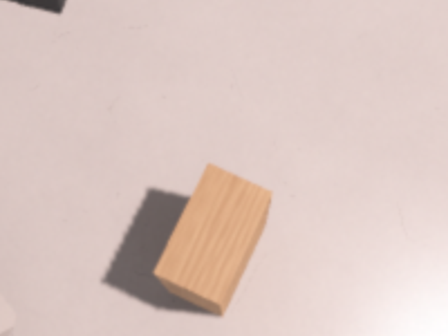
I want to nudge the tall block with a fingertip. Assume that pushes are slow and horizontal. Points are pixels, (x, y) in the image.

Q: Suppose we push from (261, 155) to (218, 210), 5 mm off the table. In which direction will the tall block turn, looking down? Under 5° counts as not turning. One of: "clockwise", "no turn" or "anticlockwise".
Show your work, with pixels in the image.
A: In the image, it goes mostly down.
The center of mass is at (216, 246). Projected to the push's height, it's at (217, 257).
The push's line passes left of the center of mass.
Pushing down, left of the center of mass, turns it counterclockwise.
Answer: anticlockwise
